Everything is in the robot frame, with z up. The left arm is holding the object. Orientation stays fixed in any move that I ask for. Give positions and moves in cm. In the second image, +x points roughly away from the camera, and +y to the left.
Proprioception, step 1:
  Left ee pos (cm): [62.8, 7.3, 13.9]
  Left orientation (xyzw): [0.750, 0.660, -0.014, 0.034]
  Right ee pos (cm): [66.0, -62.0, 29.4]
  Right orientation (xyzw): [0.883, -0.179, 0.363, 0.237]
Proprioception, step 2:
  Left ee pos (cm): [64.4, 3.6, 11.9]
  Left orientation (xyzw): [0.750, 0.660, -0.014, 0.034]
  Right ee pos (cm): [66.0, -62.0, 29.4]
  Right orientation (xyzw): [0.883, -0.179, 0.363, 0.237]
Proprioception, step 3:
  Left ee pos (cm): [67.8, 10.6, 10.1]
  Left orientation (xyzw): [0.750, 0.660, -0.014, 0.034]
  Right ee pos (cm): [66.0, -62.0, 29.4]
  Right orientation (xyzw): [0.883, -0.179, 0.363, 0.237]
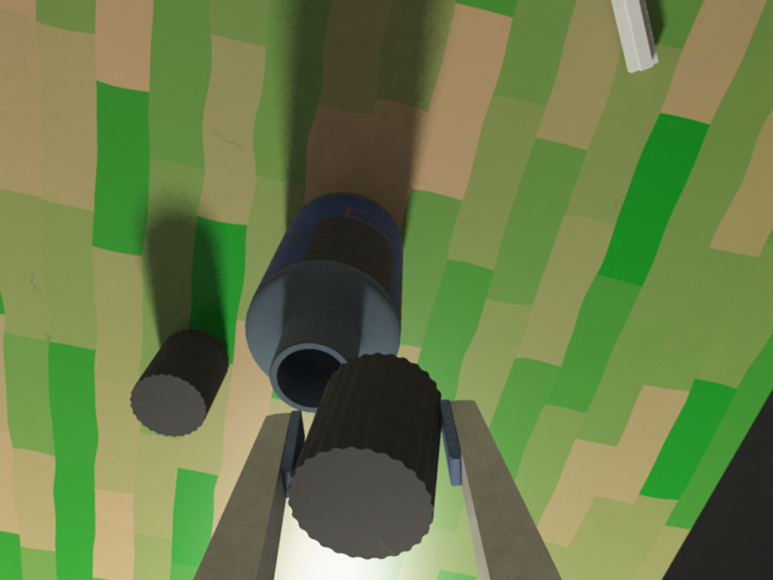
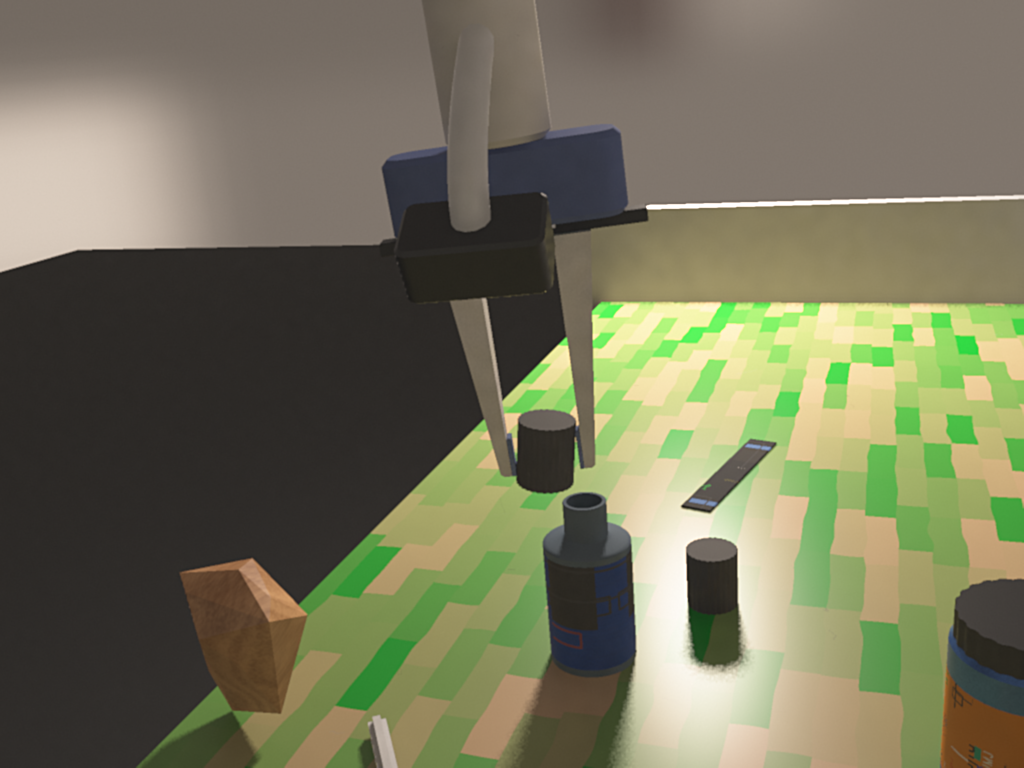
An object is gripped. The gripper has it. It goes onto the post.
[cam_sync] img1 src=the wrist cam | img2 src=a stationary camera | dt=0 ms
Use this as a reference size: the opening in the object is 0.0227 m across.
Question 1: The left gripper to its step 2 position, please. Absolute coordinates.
[64.4, 3.6, 11.9]

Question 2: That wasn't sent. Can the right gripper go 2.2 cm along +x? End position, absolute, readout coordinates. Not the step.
[68.2, -62.0, 29.4]
